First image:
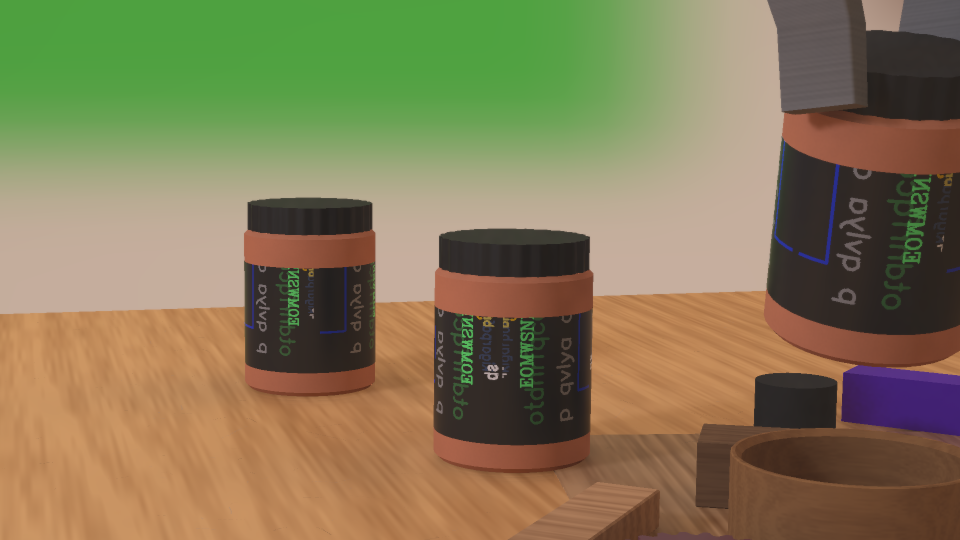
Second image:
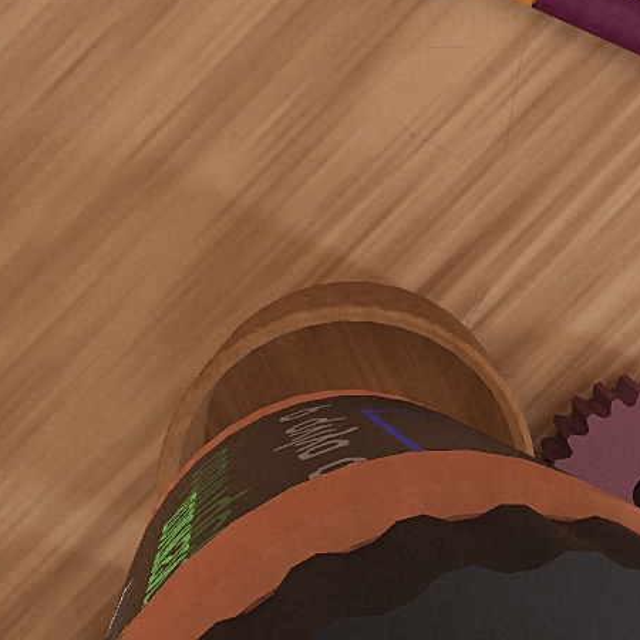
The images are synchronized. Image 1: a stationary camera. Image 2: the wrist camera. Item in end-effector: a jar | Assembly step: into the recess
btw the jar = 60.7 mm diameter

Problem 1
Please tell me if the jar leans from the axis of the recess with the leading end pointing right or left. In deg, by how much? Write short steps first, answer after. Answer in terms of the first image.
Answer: Leading end at [864, 328]
50 mm back along its center line: [884, 171]
If it were straight, that would be at [871, 163]
The difference has a component of 13.2 px right
At about 3.48 px/mm, that's 13.2 / 3.48 = 3.8 mm
Its tail end leans asin(3.8 / 50) = 4° that way, so its leading end points left
Answer: Left, 4°

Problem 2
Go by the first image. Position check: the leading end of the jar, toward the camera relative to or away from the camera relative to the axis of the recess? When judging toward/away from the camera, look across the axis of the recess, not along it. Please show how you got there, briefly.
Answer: The first image: leading end at [864, 328], recess at [855, 455]
The second image: leading end at [340, 584], recess at [351, 490]
Let g be the gap along the axis, d the offset away from the first image's camera, and s the offset to the right in the first image
s ≈ 1.1 mm
In the first image it looks 38.2 mm out along the axis: 0.97 g + 0.23 d = 38.2
In the second image it looks -1.1 mm across the axis (right is positive): -0.87 d - 0.49 s = -1.1
Solving: g = 39.2 mm, d = 0.6 mm
Answer: Away

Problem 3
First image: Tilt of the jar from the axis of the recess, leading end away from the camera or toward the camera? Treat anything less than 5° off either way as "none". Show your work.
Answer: If it were straight, the jar would be seen about 81° from end-on
It's seen about 68° from end-on
Its tail end leans 81 - 68 = 13° toward the camera, so its leading end points away from the camera
Answer: Away

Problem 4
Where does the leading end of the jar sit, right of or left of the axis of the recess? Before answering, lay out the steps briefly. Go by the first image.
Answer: Leading end at [864, 328], recess at [855, 455]
Gap along the axis ≈ 39.1 mm
Pushed straight in, it lands at [859, 455]
Its miss has a component of 3.6 px right
Scale that way ≈ 3.36 px/mm
Offset = 3.6 / 3.36 = 1.1 mm
Answer: Right
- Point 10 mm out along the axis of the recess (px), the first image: [856, 423]
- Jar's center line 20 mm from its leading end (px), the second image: [361, 632]
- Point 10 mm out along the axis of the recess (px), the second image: [350, 510]
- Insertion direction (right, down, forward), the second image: [-0.13, -0.16, 0.98]
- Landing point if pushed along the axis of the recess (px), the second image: [346, 487]

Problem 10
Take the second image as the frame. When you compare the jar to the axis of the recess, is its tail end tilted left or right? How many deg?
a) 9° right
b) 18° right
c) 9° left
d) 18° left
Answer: a

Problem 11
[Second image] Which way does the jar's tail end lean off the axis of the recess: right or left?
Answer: Right
